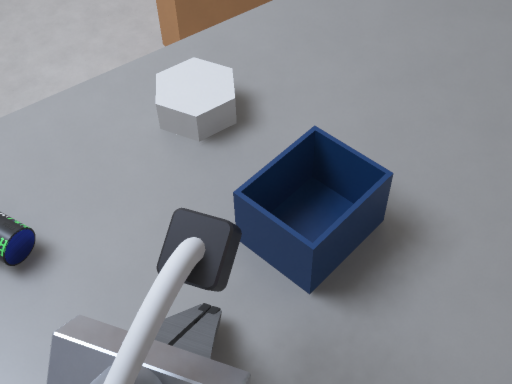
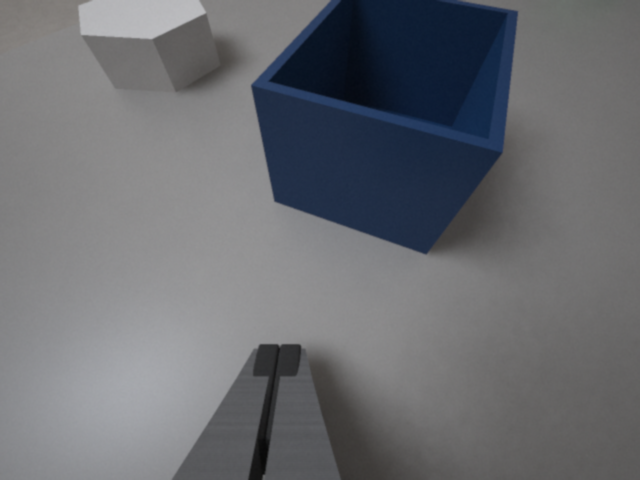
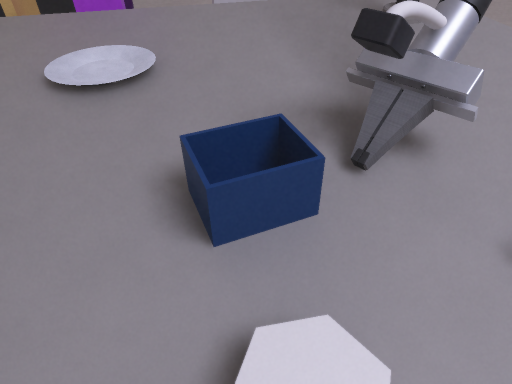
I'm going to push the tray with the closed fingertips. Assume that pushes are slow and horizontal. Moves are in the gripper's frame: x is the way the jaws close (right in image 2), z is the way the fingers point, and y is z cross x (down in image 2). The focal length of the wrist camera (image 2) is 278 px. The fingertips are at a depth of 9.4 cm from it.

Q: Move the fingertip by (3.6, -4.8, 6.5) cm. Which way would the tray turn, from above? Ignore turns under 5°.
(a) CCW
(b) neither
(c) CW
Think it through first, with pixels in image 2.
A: The push goes from (281, 360) to (366, 180).
In image 2, it goes mostly up.
The center of mass is at (384, 123). Projected to the push's height, it's at (377, 149).
The push's line passes through the center of mass.
Pushing up, through the center of mass, slides it with almost no turn.
Answer: b

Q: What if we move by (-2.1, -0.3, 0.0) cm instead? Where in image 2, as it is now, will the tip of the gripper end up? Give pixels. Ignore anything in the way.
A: (217, 353)
